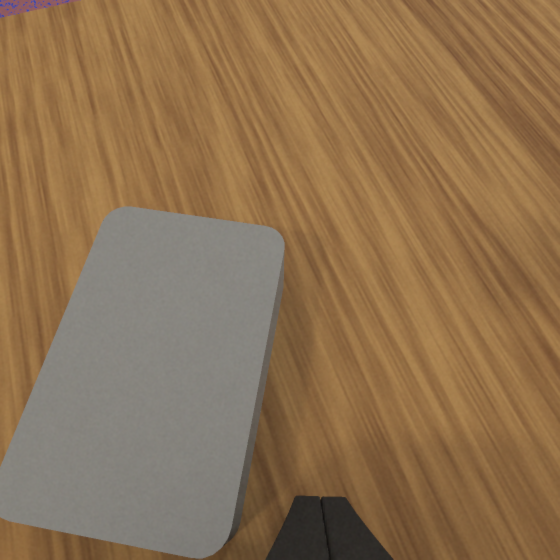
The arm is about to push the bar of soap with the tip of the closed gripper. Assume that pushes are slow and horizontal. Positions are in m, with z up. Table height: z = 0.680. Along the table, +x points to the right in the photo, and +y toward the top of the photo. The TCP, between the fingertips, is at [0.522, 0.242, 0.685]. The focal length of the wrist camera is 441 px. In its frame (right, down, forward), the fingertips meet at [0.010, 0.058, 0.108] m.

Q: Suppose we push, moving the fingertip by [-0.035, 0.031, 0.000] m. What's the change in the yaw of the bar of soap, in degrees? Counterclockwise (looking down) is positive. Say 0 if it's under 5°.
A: -22
